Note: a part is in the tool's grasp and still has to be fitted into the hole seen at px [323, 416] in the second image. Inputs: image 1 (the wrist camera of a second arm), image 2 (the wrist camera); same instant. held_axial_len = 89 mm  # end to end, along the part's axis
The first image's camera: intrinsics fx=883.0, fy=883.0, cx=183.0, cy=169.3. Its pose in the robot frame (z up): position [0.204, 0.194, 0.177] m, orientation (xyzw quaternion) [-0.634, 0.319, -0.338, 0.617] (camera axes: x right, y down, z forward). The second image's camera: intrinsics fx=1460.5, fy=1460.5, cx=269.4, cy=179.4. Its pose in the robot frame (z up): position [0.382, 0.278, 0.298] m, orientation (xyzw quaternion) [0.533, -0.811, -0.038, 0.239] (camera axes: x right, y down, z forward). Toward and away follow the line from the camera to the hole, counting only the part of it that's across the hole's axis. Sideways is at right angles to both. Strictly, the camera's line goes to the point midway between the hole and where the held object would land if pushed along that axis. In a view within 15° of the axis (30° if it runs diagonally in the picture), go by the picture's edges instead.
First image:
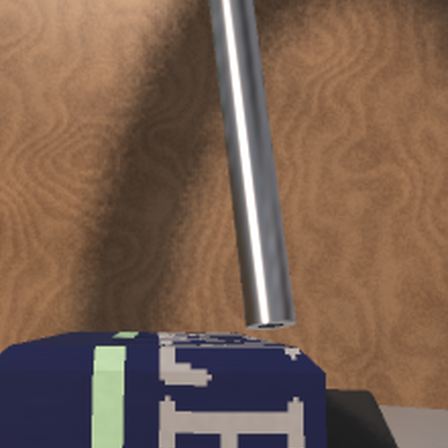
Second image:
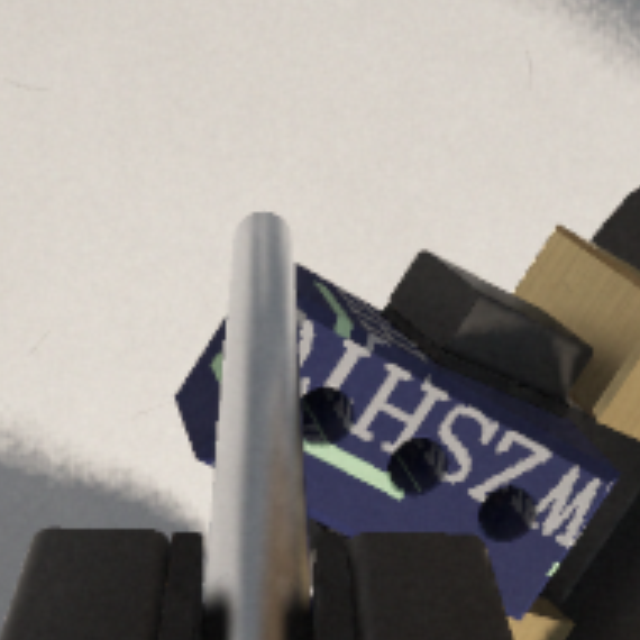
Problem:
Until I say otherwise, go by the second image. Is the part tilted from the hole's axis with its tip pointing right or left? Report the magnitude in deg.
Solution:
9.5° right
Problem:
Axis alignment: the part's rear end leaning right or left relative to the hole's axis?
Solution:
left
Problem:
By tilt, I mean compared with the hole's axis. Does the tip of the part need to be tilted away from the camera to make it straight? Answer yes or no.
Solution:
no
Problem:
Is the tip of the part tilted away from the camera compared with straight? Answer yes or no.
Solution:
yes
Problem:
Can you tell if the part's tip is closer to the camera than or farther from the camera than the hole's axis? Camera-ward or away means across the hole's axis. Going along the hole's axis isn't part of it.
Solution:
closer
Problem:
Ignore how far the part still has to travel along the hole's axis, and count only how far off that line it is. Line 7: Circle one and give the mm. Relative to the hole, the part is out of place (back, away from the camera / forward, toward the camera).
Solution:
Forward, toward the camera, 23 mm
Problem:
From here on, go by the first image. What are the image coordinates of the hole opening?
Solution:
[159, 334]
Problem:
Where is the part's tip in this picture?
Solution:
[271, 325]
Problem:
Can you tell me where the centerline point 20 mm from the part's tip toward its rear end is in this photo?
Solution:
[253, 183]
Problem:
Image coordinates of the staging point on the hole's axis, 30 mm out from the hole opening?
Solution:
[163, 73]
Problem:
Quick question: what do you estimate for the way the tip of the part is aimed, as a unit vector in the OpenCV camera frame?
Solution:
[0.09, 0.94, -0.33]
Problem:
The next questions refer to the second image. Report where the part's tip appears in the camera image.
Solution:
[263, 240]
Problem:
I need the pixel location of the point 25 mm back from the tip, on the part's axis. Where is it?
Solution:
[261, 315]
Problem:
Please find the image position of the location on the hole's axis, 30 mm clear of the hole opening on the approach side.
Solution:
[394, 541]
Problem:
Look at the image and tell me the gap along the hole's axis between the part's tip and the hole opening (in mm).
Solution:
1
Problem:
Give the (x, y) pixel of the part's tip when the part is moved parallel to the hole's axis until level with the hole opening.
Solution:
[261, 237]
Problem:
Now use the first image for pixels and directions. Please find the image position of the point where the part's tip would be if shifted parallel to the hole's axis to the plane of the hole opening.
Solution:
[271, 332]
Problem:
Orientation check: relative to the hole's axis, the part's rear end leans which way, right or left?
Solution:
left
